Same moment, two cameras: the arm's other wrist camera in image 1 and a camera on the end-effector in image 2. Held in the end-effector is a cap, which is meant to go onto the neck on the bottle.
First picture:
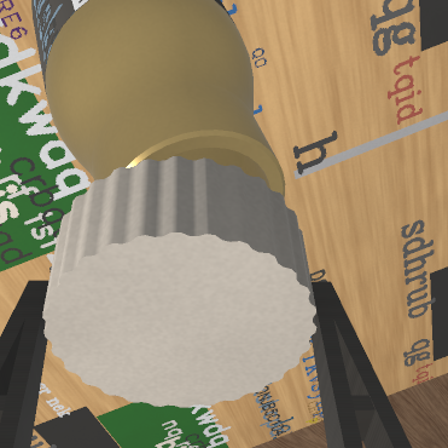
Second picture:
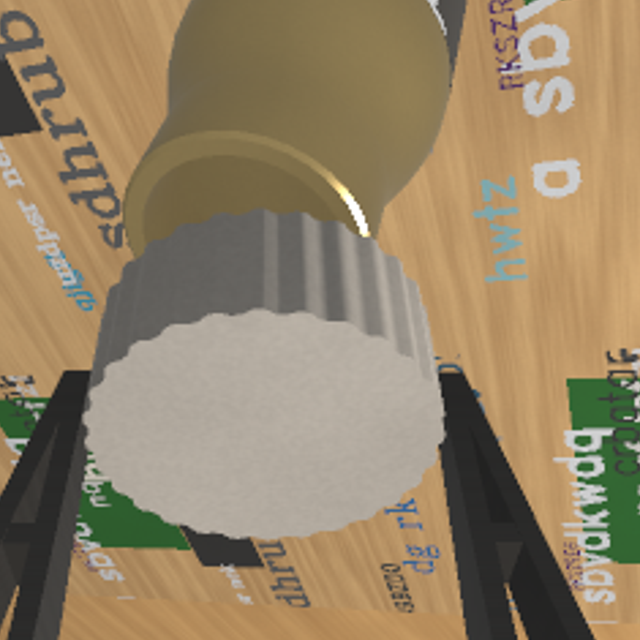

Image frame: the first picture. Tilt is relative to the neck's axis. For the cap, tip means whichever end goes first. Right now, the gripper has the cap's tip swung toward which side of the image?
Right

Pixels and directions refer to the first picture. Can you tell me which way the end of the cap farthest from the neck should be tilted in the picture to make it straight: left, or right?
Right

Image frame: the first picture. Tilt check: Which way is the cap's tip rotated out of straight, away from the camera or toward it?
The tip is rotated 3° away from the camera.

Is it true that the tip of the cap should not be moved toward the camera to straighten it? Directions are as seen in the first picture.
No

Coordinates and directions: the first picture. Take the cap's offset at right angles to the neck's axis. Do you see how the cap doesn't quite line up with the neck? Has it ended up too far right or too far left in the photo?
It's ended up too far left.

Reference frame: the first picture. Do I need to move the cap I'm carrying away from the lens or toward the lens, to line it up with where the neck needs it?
I need to move it away from the lens.

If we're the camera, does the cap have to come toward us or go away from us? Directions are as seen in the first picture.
away from us

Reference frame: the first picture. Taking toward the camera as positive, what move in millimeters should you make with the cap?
-4.2 mm
